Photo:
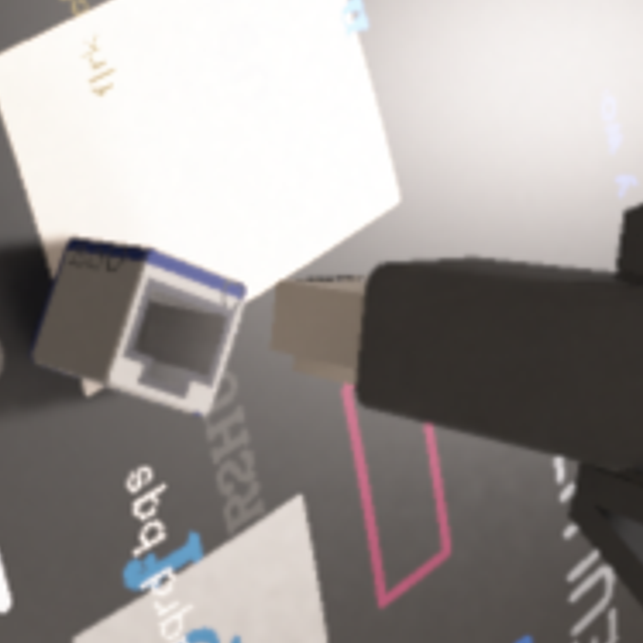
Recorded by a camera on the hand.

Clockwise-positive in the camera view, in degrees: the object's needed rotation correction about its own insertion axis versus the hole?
17°
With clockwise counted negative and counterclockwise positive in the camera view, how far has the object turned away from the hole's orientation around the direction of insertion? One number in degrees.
+17°
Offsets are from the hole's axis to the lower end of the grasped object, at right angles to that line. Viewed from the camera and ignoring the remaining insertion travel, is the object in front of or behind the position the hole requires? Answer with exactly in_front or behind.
in_front
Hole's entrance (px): [180, 333]
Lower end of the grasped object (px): [315, 311]
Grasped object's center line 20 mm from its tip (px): [458, 337]
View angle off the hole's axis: 38 deg
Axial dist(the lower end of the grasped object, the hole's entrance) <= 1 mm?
No
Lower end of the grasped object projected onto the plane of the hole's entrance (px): [156, 284]
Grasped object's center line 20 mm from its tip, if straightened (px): [458, 334]
